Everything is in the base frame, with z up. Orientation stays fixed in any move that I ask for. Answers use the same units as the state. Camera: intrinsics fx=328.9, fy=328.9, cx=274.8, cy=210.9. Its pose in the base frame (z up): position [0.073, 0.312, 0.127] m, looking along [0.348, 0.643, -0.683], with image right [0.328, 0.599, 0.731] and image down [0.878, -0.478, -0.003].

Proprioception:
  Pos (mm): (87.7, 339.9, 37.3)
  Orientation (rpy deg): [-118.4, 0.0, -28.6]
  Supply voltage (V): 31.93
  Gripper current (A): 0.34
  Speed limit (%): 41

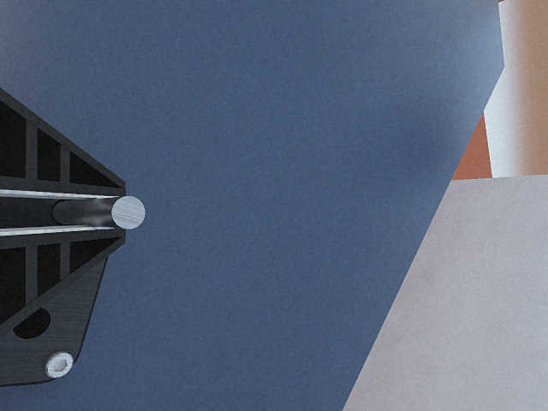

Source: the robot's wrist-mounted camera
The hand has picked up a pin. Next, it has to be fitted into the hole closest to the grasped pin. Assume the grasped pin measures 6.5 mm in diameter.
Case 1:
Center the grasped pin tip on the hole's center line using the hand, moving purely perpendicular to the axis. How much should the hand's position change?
(0.4, 0.8, 0.0)
